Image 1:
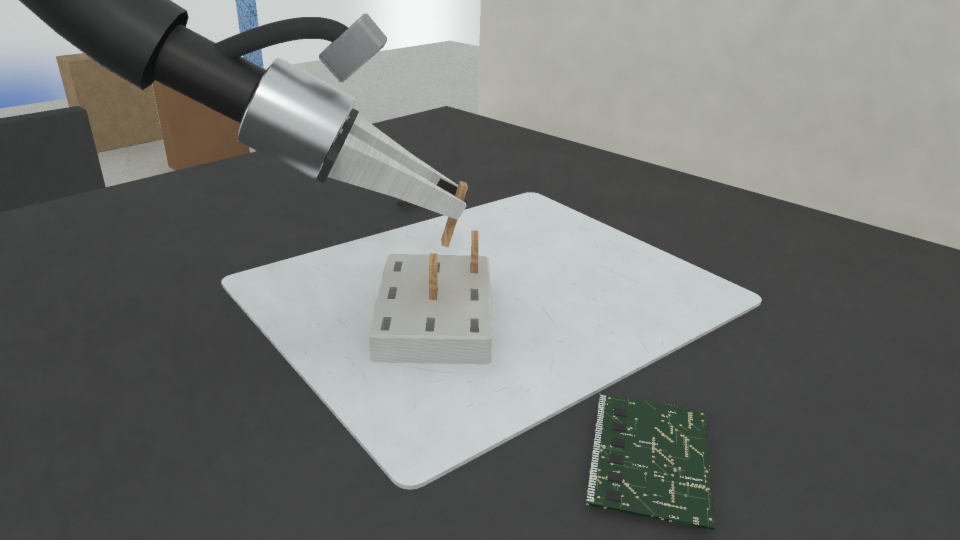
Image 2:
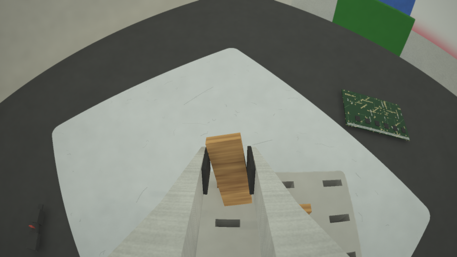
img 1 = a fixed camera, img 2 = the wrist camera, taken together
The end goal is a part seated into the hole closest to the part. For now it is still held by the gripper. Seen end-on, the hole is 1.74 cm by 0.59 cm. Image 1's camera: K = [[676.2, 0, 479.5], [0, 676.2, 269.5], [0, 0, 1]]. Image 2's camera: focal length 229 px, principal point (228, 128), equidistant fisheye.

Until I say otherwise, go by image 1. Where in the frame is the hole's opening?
(436, 267)
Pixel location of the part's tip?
(444, 243)
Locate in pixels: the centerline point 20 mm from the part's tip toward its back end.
(452, 219)
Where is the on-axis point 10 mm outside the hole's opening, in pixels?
(436, 256)
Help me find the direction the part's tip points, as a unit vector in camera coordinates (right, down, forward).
[-0.31, 0.91, 0.27]
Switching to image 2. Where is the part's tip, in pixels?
(238, 201)
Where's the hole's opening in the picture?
(227, 223)
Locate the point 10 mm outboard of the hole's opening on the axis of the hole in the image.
(227, 219)
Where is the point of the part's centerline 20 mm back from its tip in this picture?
(232, 179)
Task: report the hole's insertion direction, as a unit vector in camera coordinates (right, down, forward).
[-0.01, 0.64, 0.76]
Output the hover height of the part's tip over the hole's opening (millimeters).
24.4
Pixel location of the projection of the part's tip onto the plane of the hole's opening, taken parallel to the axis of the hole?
(236, 214)
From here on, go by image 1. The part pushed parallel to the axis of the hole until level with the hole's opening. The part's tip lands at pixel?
(444, 271)
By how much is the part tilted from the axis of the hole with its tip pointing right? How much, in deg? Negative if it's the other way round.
-17
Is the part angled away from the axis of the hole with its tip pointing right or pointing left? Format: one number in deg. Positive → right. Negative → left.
-17
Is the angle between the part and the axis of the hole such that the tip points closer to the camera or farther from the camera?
closer
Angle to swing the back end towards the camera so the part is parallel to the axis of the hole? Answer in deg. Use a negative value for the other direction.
+11
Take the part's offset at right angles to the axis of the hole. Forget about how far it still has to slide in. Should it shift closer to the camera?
No
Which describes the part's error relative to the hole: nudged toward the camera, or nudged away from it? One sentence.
It's nudged toward the camera.
